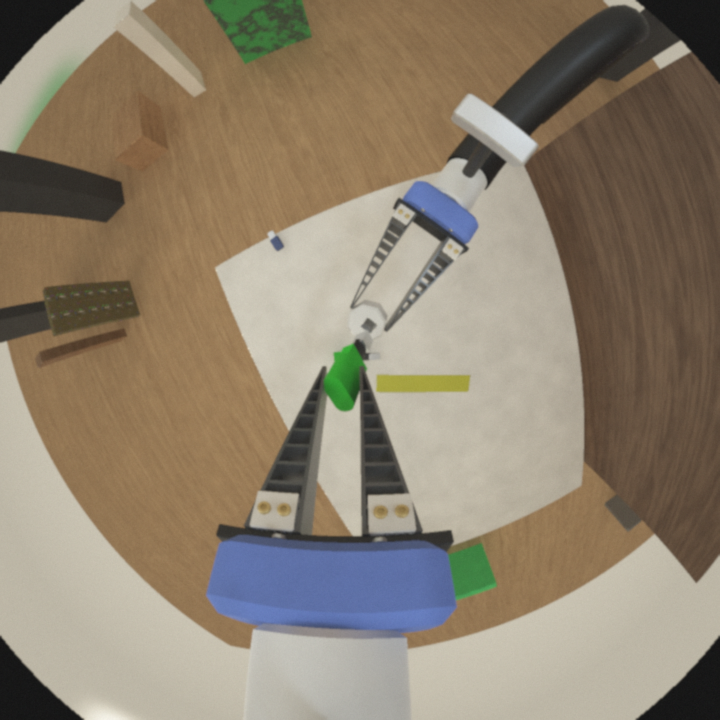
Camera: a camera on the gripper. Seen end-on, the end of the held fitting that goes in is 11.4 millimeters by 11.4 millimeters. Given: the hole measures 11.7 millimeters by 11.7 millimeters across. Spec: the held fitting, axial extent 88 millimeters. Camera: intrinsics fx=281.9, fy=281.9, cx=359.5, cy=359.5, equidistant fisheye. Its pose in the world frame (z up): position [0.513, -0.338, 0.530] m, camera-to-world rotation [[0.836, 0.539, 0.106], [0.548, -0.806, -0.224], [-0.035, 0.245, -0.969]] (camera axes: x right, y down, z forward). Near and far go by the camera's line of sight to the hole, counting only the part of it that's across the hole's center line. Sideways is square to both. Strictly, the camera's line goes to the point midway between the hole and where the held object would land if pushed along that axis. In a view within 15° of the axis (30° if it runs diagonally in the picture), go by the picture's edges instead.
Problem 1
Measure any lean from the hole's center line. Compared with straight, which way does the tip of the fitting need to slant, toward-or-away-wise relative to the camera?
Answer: Away from the camera
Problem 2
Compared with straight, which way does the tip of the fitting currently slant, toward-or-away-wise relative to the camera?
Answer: Toward the camera
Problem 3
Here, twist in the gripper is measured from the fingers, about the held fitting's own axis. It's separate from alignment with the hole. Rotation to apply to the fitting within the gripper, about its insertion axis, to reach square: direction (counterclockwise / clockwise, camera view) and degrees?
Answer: clockwise, 28°
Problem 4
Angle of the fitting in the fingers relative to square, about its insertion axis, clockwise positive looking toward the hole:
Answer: -28°
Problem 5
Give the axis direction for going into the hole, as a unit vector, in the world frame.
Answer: [0.00, 0.26, -0.97]
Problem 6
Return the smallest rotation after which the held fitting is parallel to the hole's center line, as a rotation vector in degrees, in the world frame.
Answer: [-3, 0, 0]
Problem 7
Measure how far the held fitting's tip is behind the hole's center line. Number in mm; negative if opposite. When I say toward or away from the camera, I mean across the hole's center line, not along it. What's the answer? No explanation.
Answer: 4.2
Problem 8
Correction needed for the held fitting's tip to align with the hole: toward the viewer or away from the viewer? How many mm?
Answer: Toward, 4.2 mm
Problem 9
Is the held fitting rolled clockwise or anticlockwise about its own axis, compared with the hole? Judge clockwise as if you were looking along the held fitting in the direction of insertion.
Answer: Clockwise
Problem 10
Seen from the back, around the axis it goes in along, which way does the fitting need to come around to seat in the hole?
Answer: Counterclockwise
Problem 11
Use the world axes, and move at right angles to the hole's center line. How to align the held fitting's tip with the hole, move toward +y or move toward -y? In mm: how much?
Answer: +y, 3.8 mm
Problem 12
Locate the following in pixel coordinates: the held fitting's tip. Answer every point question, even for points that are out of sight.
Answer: (365, 337)
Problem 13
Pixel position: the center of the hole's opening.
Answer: (369, 325)
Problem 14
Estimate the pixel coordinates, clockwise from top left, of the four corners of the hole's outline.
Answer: (367, 317), (377, 325), (370, 333), (360, 326)
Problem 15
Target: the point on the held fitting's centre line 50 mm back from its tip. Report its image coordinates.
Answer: (352, 365)
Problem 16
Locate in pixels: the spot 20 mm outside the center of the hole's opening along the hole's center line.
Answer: (365, 333)
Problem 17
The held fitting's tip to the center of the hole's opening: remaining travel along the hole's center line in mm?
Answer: Can't tell exactly from this far: probably 0 to 25 mm. A closer look would help.
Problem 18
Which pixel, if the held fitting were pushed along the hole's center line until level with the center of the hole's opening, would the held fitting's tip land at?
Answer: (368, 329)
